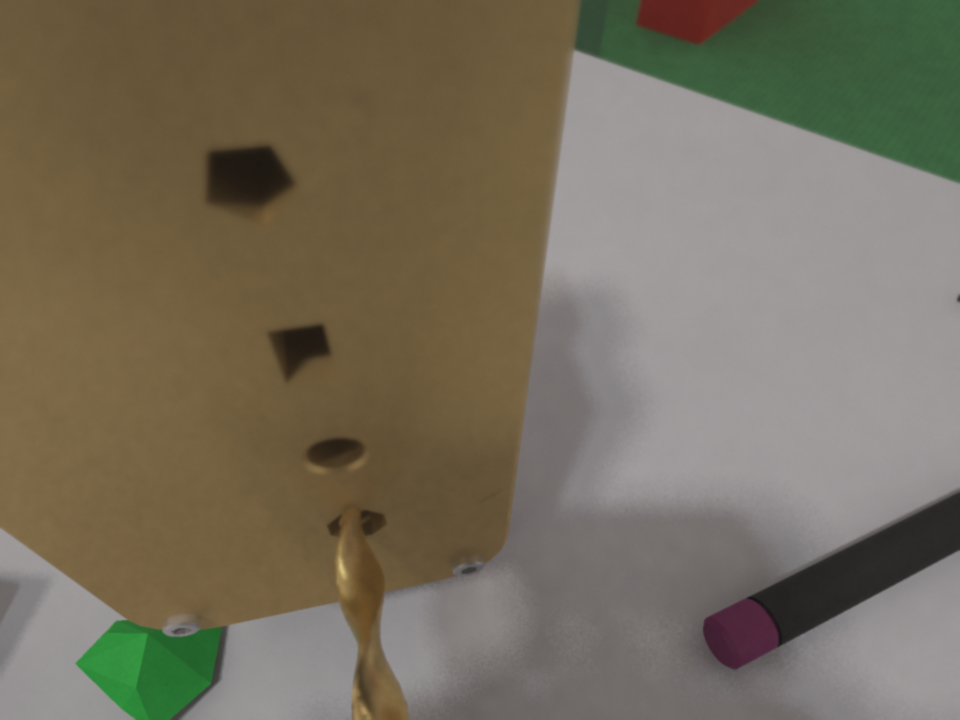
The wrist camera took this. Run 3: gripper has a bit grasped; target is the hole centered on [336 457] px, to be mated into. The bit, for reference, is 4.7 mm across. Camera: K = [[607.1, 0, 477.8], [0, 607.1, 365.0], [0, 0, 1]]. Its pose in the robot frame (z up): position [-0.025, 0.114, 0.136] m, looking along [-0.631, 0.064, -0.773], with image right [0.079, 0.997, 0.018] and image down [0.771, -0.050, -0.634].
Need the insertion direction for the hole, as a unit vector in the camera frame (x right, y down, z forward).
[-0.22, -0.76, 0.62]
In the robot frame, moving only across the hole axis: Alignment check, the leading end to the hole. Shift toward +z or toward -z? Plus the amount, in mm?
12 mm +z
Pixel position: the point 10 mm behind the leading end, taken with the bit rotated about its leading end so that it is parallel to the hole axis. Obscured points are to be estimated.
(359, 616)
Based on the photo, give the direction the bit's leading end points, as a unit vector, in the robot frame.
[-0.98, -0.19, 0.00]
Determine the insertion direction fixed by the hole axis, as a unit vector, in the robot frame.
[-0.99, -0.14, 0.00]
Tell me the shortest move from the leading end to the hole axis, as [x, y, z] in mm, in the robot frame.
[-0.1, 0.5, 11.7]
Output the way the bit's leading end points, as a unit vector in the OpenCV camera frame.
[-0.27, -0.75, 0.61]
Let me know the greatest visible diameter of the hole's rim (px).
59
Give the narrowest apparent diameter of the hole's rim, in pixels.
31
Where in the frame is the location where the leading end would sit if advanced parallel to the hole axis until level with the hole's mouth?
(350, 516)
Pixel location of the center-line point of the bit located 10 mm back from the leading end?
(365, 615)
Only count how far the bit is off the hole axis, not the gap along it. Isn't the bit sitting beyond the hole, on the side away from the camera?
Yes
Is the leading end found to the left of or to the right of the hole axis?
Right
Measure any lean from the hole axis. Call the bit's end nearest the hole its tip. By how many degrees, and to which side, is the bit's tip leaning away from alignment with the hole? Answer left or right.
3 degrees, left
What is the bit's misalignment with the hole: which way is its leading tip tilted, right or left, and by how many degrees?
Left, 3 degrees
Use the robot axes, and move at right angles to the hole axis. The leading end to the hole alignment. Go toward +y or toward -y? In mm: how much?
0 mm
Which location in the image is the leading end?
(350, 518)
